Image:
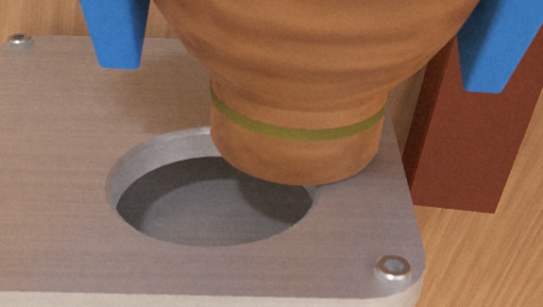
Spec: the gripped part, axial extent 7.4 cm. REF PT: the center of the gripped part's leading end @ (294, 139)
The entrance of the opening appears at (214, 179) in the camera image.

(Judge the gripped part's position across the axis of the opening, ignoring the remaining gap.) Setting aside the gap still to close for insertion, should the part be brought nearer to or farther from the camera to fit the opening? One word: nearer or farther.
nearer

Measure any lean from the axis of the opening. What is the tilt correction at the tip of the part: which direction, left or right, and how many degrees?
Right, 2.4°

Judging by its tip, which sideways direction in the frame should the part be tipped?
Right

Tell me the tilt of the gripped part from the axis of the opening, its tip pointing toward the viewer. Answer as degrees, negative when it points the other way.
-1.2

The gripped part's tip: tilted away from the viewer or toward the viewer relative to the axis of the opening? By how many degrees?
Away, 1.2 deg
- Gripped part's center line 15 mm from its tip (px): (301, 64)
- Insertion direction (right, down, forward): [-0.02, 0.80, 0.60]
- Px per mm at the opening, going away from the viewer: 3.2
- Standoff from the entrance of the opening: 1 mm
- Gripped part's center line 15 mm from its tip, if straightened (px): (297, 63)
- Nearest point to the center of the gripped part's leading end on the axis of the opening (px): (214, 175)
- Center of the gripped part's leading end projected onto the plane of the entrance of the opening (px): (293, 143)
